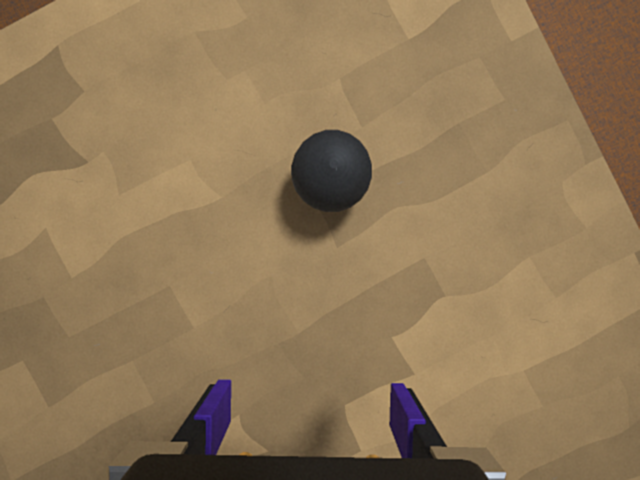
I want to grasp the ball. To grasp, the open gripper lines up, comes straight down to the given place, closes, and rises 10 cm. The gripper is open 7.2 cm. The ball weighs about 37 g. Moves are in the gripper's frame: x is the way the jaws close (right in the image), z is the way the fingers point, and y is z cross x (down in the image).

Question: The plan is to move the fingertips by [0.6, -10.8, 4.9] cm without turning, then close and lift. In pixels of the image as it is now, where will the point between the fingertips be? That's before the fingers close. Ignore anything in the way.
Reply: [326, 180]

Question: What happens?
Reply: It's held firmly, and lifts cleanly.

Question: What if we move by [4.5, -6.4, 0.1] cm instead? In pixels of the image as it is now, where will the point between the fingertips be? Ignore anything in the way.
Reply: [413, 265]

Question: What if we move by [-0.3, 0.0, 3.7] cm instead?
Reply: [306, 368]
